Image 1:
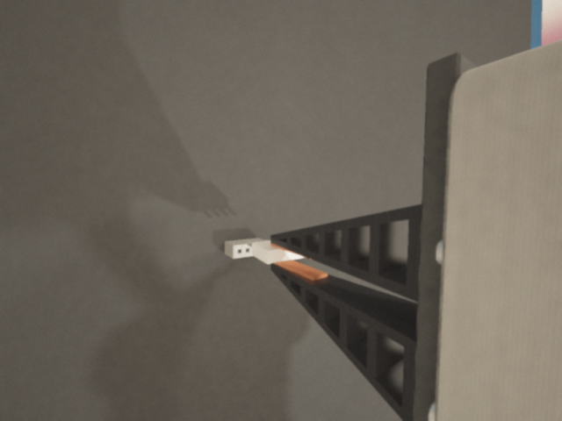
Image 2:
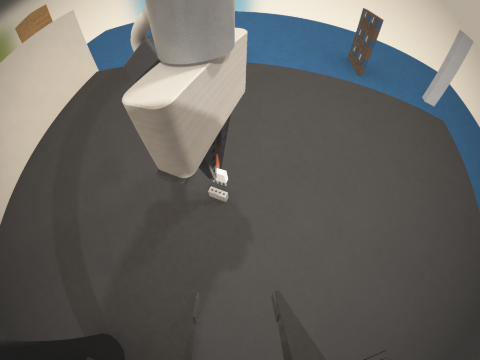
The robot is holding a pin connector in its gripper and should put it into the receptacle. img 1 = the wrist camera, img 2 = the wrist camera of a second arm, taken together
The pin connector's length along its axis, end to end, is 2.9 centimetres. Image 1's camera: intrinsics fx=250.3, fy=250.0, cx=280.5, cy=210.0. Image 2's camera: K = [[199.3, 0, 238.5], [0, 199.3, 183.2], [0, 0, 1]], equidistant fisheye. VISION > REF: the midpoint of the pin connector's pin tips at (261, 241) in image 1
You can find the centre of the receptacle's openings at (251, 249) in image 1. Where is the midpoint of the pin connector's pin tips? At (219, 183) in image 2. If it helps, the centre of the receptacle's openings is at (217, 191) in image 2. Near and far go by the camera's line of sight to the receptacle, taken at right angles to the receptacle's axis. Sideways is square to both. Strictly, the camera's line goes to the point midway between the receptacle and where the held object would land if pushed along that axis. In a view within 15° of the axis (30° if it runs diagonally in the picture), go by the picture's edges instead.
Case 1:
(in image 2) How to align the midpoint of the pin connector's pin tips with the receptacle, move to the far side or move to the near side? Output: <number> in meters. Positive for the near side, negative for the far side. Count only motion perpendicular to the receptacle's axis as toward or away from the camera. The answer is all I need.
0.0048
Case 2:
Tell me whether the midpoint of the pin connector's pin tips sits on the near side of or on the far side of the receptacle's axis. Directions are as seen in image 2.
Far side
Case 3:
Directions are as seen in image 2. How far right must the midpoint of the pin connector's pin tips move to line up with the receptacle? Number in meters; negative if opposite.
-0.0043
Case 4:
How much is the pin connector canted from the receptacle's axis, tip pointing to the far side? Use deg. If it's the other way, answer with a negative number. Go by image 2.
-0.9
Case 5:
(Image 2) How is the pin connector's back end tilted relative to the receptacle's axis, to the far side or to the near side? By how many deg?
Far side, 0.9 deg
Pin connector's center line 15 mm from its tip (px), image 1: (273, 247)
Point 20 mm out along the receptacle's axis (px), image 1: (268, 257)
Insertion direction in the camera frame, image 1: [-0.55, -0.06, 0.83]
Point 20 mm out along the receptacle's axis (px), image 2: (216, 183)
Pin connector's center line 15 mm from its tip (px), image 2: (217, 177)
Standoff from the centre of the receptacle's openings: 0.0101 m
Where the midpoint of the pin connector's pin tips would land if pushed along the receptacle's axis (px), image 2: (220, 187)
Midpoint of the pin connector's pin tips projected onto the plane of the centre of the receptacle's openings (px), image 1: (252, 239)
